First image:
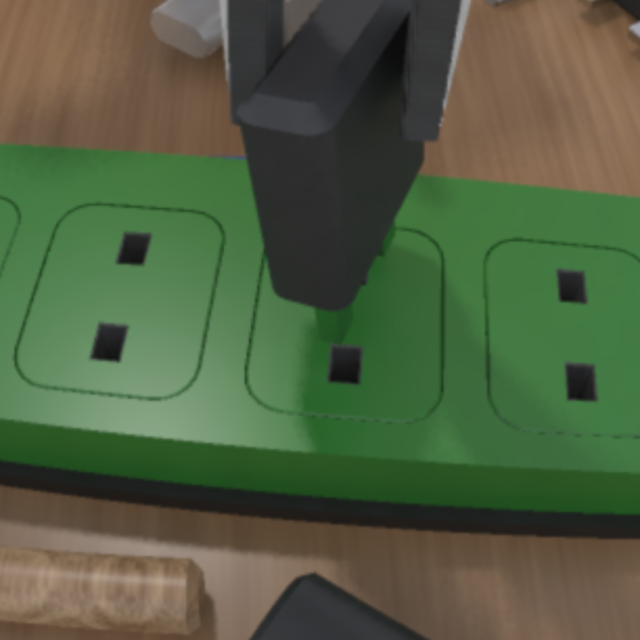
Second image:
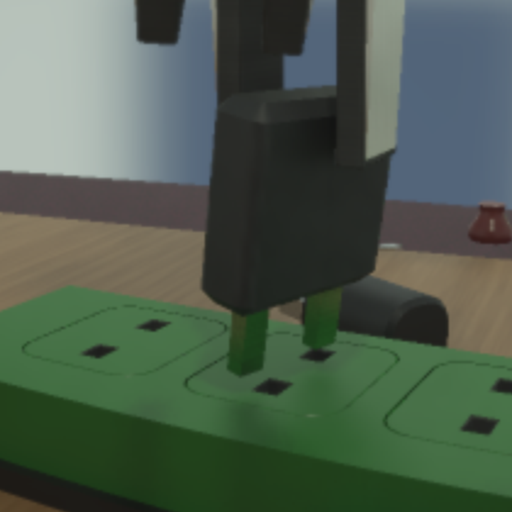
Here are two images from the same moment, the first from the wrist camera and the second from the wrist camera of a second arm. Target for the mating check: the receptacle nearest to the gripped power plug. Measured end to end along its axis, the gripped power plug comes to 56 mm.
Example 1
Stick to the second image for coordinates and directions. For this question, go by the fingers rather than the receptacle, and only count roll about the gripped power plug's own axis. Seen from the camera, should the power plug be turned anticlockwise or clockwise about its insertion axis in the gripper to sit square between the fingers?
Anticlockwise
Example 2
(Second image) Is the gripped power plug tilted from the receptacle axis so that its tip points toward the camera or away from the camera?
away
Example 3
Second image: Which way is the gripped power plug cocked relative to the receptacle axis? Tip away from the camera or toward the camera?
away
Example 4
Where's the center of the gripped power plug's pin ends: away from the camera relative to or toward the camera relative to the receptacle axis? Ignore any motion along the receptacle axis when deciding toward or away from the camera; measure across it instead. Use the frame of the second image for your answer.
toward
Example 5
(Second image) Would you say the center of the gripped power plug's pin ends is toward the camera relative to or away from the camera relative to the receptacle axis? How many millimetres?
toward, 2.7 mm
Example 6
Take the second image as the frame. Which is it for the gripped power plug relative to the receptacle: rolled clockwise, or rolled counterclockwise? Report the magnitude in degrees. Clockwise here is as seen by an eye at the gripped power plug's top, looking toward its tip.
clockwise, 18°
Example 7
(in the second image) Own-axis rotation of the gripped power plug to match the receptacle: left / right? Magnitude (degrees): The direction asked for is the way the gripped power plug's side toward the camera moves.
right, 18°
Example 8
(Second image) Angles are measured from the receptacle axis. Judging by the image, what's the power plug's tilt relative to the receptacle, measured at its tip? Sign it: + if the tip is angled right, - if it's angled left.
-5°
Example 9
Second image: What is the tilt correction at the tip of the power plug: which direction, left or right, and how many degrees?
Right, 5°
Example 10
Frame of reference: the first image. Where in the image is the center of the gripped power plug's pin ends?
[359, 286]
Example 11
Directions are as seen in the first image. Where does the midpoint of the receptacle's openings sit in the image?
[349, 313]
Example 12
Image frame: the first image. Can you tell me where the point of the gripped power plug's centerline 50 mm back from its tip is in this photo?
[338, 61]
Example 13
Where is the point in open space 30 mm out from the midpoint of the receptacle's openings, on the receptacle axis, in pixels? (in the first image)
[359, 205]
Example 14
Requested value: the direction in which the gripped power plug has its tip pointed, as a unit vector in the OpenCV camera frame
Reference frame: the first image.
[0.04, 0.65, 0.75]
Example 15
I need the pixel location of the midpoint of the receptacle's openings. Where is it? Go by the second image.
[296, 370]
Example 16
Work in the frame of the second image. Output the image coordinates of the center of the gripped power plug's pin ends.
[282, 357]
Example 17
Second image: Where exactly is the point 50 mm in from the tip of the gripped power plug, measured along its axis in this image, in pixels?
[310, 123]
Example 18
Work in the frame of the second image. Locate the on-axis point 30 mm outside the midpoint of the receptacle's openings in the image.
[299, 232]
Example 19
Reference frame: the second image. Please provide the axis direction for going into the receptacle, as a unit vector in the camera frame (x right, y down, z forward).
[-0.01, 0.98, 0.20]
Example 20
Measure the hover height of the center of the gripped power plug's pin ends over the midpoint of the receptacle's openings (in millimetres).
3.8 mm
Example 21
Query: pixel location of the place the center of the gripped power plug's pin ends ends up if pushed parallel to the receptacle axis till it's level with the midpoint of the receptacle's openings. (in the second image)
[282, 374]
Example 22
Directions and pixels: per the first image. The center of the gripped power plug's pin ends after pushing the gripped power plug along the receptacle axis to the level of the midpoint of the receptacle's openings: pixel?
[358, 298]
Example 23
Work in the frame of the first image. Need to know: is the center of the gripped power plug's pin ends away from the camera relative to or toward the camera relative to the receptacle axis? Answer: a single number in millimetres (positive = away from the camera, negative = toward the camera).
3.7
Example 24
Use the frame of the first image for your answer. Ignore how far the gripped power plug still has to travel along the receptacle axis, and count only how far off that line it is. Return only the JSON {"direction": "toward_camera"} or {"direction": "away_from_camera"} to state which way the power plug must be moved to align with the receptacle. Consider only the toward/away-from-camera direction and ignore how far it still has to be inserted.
{"direction": "toward_camera"}
